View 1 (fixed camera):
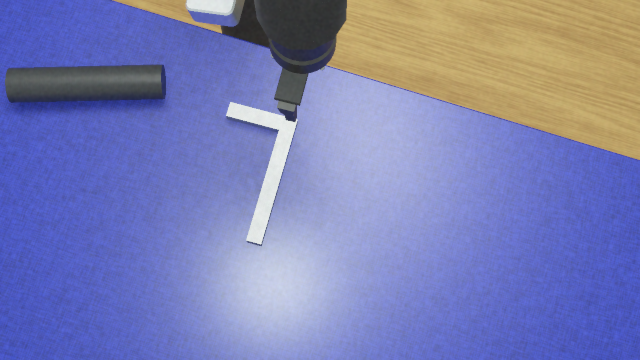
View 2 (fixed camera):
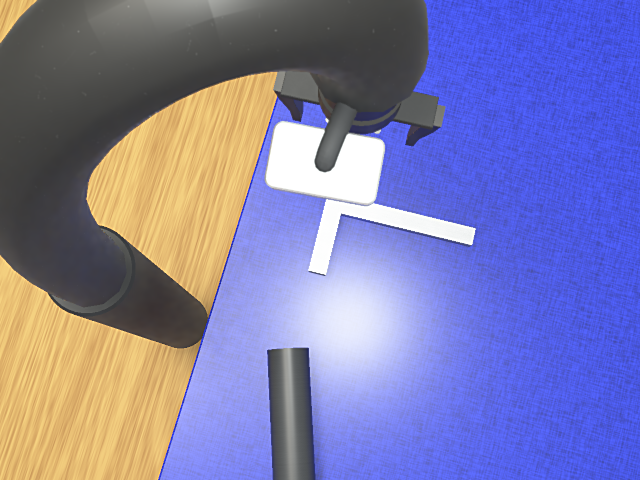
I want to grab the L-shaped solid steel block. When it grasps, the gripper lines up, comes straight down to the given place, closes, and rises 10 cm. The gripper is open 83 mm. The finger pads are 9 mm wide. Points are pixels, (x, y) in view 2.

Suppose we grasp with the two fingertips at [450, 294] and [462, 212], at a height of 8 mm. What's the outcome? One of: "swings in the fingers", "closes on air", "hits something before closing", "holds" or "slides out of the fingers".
swings in the fingers
